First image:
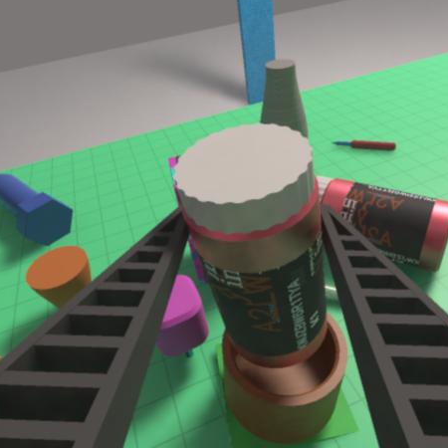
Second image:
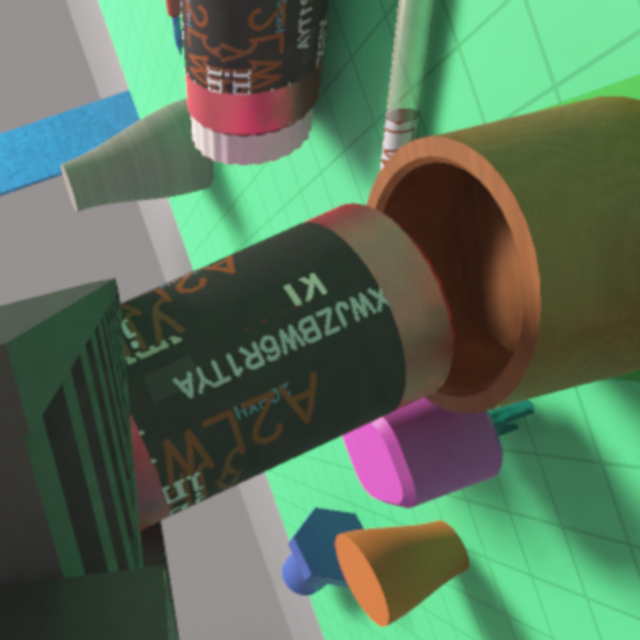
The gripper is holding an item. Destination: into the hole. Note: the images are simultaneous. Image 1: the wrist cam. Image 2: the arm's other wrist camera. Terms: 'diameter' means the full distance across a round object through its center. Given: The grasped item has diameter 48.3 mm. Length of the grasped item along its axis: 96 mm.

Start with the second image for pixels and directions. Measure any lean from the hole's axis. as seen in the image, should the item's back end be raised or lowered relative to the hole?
it should be raised.

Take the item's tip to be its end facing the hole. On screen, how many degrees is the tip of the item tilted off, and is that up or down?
10.1°, up

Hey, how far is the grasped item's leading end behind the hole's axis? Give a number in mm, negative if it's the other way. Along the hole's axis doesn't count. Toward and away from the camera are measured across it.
6
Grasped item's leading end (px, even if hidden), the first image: (276, 322)
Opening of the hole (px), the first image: (284, 342)
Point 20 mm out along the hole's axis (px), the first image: (286, 316)
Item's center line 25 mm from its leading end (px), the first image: (270, 291)
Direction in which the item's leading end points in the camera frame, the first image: [0.18, 0.75, 0.64]
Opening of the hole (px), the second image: (432, 281)
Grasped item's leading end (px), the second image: (384, 299)
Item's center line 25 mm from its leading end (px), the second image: (288, 343)
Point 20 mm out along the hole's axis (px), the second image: (348, 302)
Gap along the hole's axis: 8 mm
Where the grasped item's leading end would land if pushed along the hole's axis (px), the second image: (417, 291)
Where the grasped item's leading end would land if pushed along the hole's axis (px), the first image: (276, 332)

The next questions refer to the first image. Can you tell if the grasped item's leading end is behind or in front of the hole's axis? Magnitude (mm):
5 mm behind
